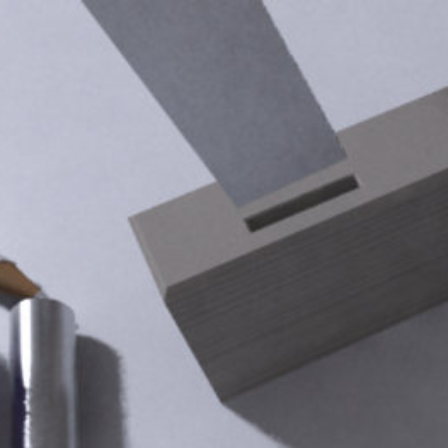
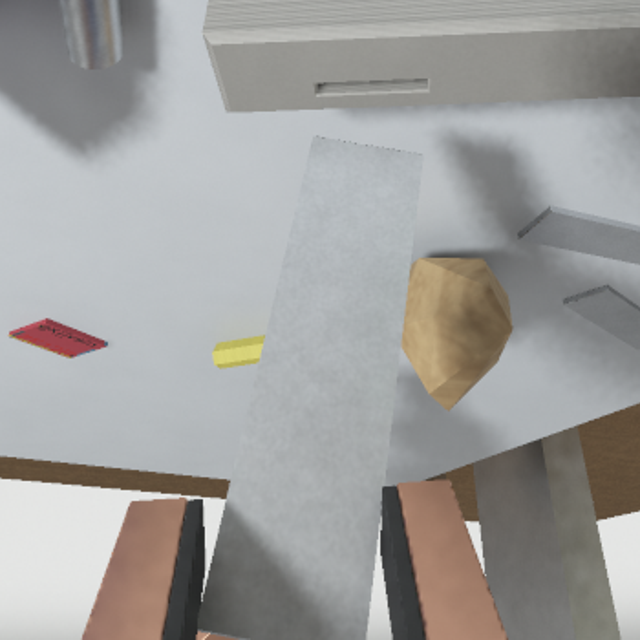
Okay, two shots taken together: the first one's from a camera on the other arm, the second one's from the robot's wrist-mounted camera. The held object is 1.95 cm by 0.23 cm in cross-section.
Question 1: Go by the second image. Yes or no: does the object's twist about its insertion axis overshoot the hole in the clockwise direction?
Yes

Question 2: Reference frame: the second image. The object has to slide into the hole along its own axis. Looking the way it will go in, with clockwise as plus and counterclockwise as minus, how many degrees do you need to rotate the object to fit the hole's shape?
-7°

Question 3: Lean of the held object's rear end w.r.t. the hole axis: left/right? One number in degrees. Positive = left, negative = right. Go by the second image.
10

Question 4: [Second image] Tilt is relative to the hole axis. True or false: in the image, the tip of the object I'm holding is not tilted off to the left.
True

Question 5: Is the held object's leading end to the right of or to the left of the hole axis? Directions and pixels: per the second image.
Left

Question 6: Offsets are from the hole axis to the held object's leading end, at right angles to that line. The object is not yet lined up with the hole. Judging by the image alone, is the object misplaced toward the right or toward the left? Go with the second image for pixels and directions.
Toward the left

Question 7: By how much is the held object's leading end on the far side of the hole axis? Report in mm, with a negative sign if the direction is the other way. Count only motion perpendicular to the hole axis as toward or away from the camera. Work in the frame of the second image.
4.1

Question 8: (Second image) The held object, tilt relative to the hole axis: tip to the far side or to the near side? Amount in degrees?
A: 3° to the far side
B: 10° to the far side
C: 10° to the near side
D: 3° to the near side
D

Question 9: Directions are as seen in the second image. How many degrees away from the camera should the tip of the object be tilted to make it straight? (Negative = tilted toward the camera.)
3°
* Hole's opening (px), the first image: (303, 202)
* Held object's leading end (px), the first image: (291, 178)
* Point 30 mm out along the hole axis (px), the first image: (256, 66)
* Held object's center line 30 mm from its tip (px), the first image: (208, 51)
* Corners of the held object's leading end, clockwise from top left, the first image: (234, 198), (343, 148), (348, 158), (238, 209)
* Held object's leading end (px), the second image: (367, 147)
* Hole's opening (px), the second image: (372, 87)
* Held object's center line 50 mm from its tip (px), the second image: (311, 465)
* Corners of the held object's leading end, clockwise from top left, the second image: (313, 135), (423, 153), (421, 160), (313, 142)
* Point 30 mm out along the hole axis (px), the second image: (377, 236)
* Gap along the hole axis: 10.4 mm
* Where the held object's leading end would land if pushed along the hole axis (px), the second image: (366, 102)
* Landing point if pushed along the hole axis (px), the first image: (305, 221)
